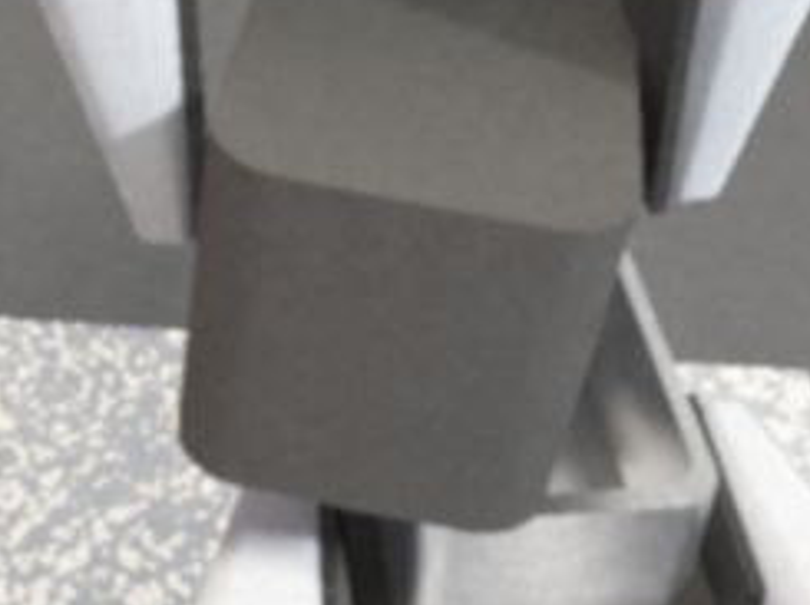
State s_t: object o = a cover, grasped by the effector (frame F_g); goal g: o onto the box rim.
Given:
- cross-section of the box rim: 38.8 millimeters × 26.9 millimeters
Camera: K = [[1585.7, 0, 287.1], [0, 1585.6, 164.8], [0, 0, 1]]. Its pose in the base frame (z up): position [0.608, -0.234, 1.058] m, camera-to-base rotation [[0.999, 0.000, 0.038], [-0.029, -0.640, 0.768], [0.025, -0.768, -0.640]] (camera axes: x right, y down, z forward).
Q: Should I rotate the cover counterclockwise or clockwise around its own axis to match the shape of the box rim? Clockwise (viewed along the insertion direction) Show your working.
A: Across its leading end, its midline runs from x=212, y=301 to x=549, y=367
Matched to the box rim, that would run from x=209, y=330 to x=545, y=337
So it's rolled about 14° clockwise
Answer: counterclockwise
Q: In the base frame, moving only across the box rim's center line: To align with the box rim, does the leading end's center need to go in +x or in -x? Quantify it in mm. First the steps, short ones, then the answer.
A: Move right ≈ 13.4 mm, along [0.98, -0.19, 0.02]
Move away from the camera ≈ 2.4 mm, along [0.19, 0.98, -0.03]
x: 13.4 × 0.98 + 2.4 × 0.19 = 13.6 mm
Answer: +x, 13.6 mm
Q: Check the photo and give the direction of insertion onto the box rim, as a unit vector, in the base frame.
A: [0.01, -0.03, -1.00]
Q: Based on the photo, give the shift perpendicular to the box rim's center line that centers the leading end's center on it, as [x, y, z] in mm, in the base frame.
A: [13.6, -0.1, 0.1]
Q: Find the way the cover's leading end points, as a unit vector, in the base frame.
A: [-0.10, -0.05, -0.99]
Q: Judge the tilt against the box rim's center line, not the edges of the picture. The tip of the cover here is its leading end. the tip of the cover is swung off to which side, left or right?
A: left
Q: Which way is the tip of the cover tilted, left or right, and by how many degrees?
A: Left, 6 degrees
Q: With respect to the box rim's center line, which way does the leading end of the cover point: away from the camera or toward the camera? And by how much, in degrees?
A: toward, 2 deg
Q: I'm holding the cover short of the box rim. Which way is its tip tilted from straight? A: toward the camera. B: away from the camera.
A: A
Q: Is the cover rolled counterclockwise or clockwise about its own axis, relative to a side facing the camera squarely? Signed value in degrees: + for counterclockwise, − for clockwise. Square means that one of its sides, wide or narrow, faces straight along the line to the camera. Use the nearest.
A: 2
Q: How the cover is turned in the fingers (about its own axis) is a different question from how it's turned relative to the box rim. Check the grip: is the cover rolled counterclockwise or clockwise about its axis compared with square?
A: clockwise
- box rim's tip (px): x=524, y=351
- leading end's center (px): x=379, y=334
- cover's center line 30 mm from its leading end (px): x=436, y=63
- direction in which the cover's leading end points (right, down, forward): [-0.12, 0.80, 0.59]
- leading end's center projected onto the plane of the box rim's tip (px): x=378, y=352
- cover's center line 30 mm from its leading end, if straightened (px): x=398, y=65
